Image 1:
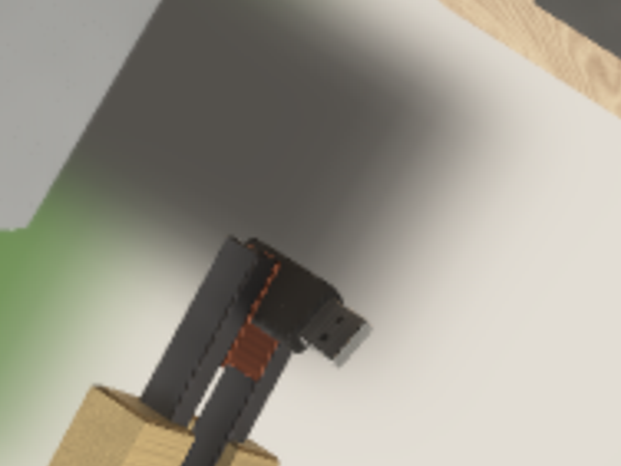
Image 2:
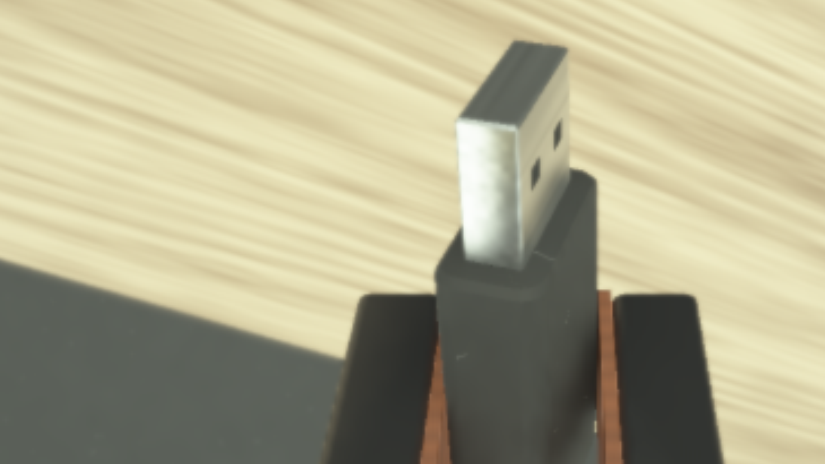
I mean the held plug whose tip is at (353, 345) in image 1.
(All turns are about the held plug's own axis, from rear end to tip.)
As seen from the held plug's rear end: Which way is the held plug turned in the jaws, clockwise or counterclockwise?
counterclockwise

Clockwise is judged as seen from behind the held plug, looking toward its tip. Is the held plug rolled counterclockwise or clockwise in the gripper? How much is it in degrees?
counterclockwise, 17°

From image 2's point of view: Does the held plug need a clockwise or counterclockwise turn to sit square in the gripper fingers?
counterclockwise
